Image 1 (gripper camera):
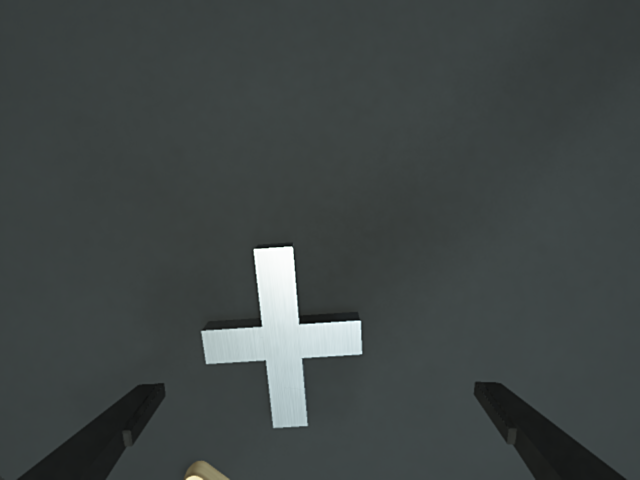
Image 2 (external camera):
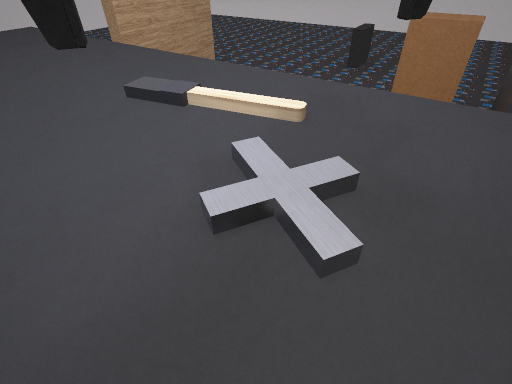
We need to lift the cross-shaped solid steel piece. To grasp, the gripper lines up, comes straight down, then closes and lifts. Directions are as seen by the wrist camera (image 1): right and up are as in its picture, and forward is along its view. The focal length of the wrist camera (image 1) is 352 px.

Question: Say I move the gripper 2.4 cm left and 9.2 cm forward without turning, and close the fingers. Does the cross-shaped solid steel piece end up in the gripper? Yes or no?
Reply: Yes
